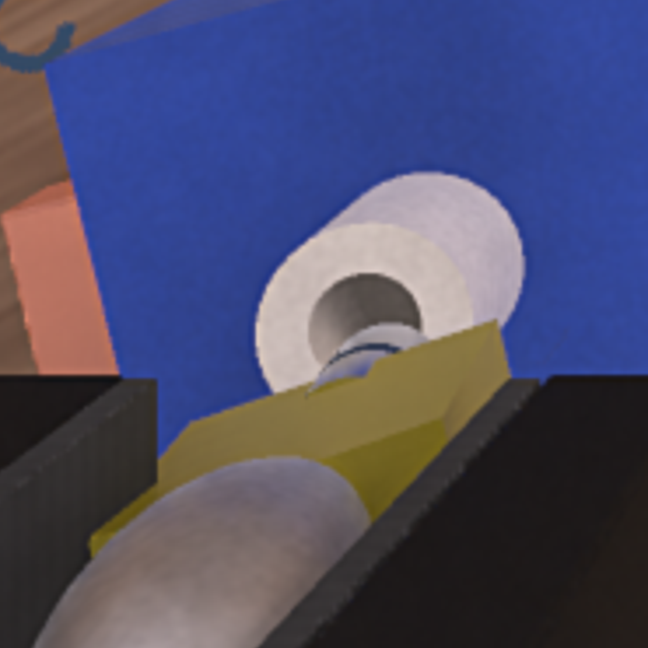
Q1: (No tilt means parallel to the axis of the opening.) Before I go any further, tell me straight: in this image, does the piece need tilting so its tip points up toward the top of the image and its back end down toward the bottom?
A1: Yes
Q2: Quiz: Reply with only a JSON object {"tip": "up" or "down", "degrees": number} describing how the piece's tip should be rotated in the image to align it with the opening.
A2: {"tip": "up", "degrees": 4}
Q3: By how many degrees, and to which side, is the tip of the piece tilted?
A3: 9° to the left
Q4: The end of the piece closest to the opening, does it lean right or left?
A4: It leans left.
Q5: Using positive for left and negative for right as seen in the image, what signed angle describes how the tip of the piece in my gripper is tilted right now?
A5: 9°
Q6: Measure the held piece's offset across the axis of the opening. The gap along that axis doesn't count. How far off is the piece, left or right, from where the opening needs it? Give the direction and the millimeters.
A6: 4.4 mm right
